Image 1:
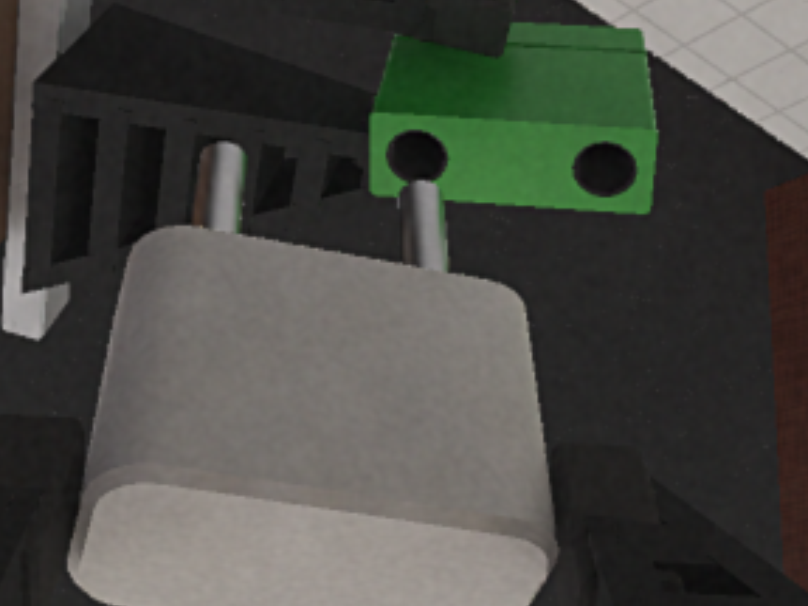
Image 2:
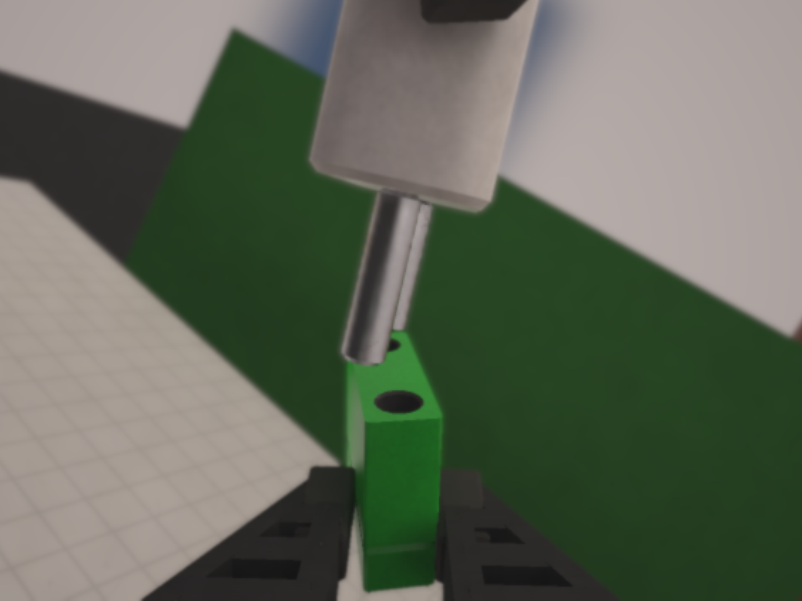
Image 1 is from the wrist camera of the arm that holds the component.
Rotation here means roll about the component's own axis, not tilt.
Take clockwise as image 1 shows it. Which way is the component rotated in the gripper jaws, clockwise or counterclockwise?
clockwise
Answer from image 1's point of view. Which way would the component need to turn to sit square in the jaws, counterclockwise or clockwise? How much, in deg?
11.9 deg counterclockwise
